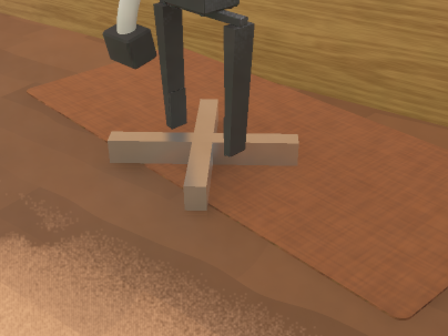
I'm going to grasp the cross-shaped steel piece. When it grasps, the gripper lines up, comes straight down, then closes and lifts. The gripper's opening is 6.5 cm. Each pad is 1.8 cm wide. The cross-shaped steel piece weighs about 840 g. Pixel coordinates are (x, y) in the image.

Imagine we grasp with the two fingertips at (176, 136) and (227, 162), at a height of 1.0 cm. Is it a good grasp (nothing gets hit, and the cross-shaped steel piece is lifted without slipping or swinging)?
Yes
